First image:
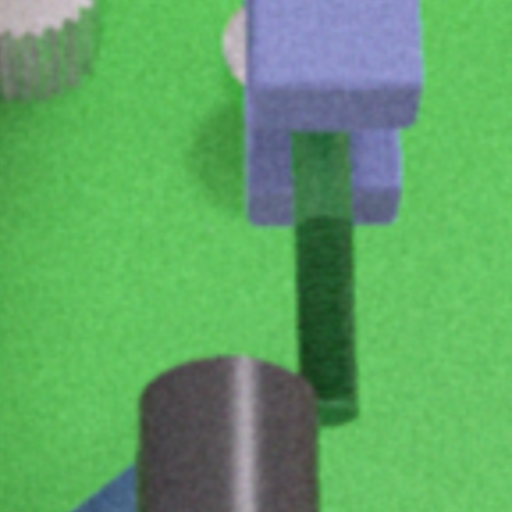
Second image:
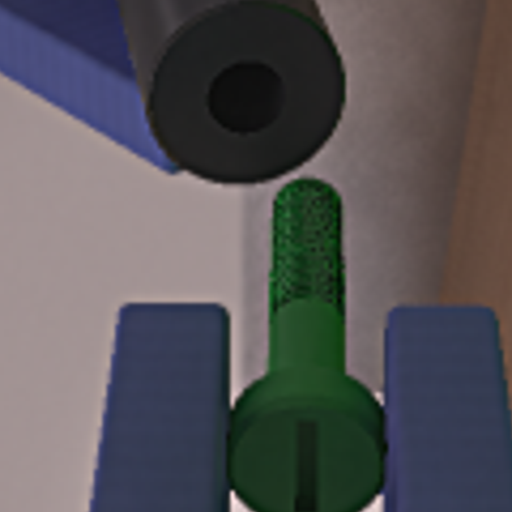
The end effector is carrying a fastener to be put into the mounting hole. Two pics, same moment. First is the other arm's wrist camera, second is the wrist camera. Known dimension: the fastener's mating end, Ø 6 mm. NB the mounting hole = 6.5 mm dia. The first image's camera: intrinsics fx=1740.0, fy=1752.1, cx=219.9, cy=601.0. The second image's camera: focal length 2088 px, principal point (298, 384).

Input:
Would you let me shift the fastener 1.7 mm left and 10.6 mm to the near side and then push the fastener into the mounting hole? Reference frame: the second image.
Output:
No. Tilt the fastener's rear end 10° right and 4° to the far side, pivoting on its tip. Then make that move, and guide it straight in.
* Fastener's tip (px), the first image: (329, 416)
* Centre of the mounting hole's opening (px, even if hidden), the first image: (227, 404)
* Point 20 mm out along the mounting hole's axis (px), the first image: (227, 228)
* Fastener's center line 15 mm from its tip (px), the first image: (324, 271)
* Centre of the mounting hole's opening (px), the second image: (246, 97)
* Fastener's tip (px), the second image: (307, 207)
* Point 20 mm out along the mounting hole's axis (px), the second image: (288, 218)
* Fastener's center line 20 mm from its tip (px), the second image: (307, 334)
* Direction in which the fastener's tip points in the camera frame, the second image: [0.01, -0.55, 0.83]
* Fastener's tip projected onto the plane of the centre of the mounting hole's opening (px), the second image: (303, 197)
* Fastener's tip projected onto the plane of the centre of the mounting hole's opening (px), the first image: (329, 432)
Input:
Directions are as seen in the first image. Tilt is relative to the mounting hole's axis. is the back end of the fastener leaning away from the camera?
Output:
no
